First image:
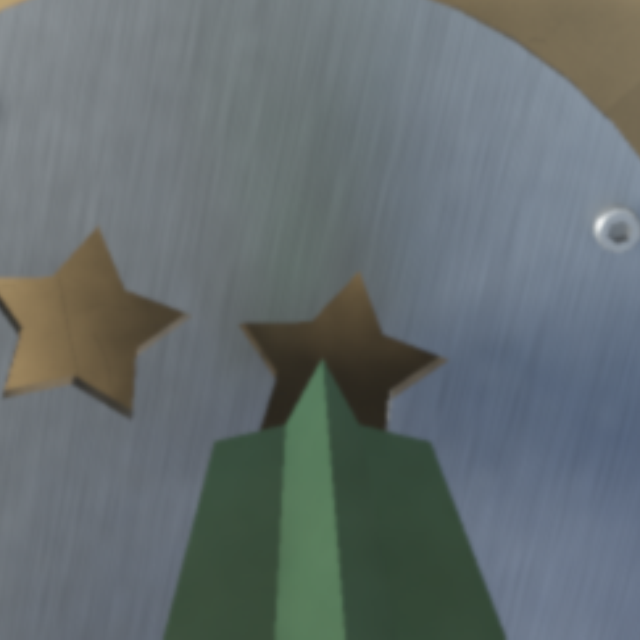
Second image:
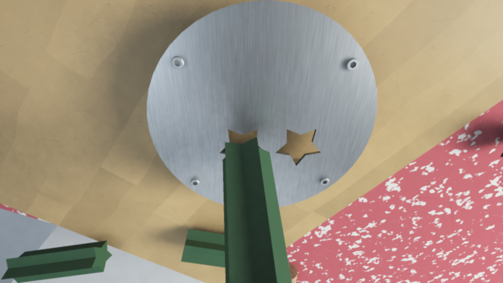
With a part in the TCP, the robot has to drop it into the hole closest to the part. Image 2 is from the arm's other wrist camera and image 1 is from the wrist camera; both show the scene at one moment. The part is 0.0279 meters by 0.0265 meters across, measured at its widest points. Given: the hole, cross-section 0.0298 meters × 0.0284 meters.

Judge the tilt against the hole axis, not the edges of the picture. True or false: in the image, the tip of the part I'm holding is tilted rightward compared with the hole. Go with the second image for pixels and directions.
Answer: False
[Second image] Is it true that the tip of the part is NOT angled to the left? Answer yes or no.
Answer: no
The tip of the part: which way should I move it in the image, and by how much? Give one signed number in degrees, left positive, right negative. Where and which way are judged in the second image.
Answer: -4.0°
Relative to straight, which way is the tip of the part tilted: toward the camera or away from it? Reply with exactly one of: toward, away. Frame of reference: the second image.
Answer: toward
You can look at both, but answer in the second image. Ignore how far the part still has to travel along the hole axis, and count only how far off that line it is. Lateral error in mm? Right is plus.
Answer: 1.2 mm
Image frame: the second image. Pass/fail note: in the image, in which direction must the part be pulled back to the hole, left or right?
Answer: Left
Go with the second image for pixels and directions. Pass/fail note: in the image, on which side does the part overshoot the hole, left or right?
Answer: Right
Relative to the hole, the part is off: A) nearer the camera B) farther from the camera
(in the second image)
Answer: A
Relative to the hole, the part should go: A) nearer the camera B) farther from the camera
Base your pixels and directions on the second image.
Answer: B
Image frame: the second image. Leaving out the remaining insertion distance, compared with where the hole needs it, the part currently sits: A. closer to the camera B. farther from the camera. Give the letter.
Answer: A
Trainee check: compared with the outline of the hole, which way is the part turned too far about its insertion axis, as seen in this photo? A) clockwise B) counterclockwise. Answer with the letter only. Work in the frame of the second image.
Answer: B
